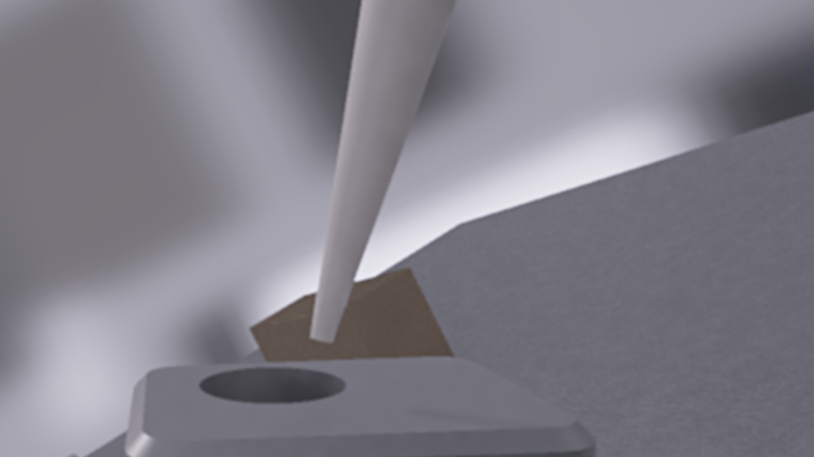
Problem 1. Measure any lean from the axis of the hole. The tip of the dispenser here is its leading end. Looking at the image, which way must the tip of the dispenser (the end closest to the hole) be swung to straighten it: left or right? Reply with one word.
right

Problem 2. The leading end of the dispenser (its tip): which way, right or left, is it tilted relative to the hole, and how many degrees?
Left, 14.7°

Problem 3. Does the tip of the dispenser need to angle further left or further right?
Further right

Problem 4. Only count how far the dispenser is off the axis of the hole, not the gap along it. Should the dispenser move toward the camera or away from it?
away

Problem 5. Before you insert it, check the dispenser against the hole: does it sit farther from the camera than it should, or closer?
Closer

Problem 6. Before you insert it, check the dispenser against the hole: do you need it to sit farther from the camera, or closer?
Farther

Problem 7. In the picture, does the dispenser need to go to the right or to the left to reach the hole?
It needs to go to the left.

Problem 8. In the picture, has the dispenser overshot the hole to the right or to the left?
It has overshot to the right.

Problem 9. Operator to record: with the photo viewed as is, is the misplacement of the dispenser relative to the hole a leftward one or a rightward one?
Rightward

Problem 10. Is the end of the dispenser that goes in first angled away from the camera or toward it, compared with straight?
toward

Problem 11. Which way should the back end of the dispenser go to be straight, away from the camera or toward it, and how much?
Toward the camera, 4.8 degrees.

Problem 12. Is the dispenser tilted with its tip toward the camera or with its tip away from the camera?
It's tilted 4.8° with its tip toward the camera.
